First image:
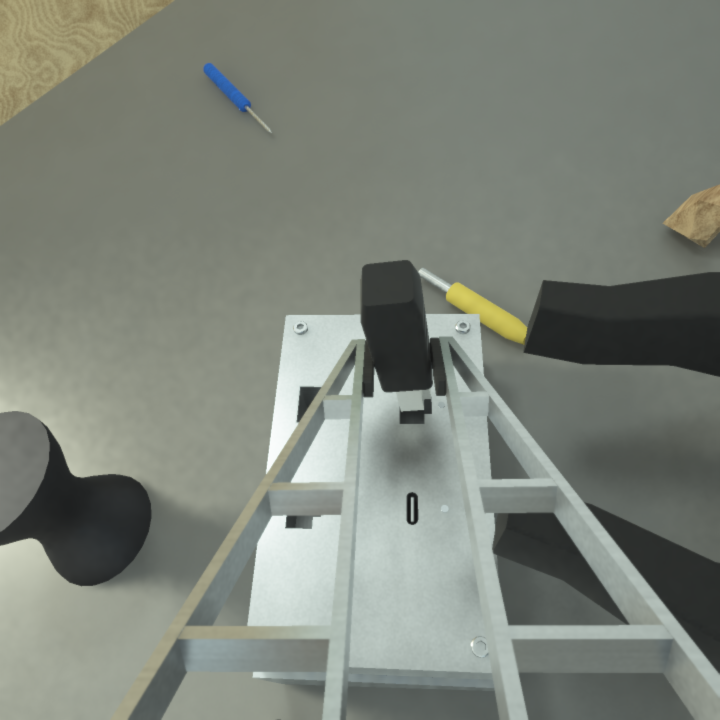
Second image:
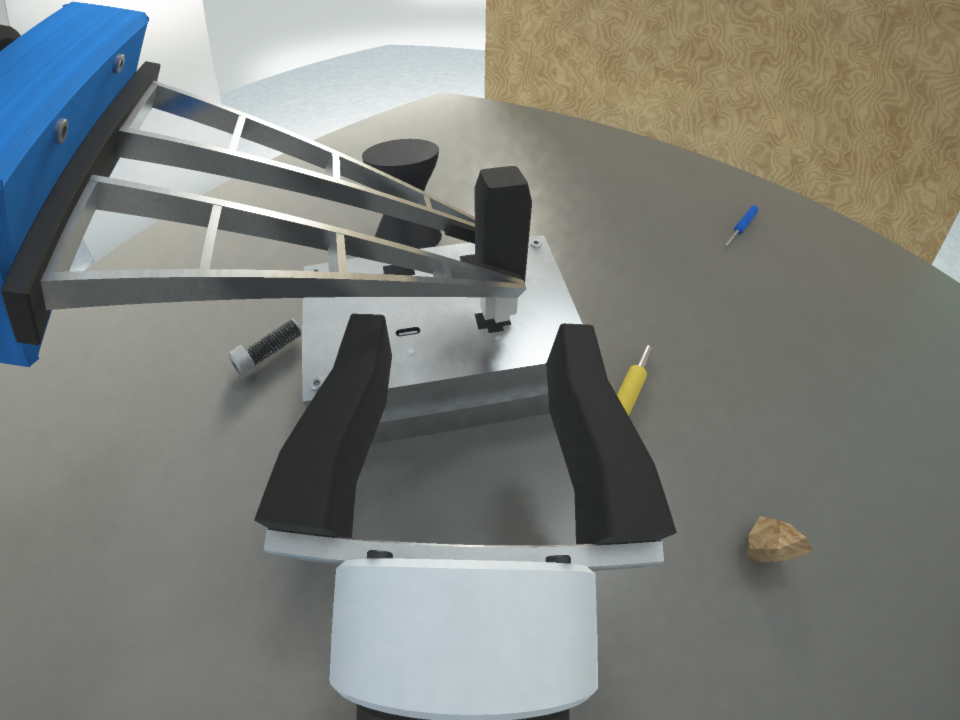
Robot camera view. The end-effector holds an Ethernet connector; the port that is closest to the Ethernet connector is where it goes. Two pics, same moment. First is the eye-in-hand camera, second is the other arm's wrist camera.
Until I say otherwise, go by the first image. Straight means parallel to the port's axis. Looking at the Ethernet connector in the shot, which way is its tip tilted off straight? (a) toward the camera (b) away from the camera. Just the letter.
b

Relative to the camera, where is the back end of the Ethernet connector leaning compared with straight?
Toward the camera

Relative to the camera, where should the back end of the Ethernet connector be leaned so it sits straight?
Away from the camera

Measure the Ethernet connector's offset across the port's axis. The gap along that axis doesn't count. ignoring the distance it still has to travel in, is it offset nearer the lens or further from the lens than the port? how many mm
further from the lens, 1.7 mm

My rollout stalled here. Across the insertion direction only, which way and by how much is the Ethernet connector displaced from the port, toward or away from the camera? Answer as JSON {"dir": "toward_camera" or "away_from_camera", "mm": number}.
{"dir": "away_from_camera", "mm": 1.7}

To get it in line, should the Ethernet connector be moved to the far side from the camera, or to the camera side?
To the camera side, 1.7 mm.

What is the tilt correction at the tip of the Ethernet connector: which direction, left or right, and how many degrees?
Left, 5.6°
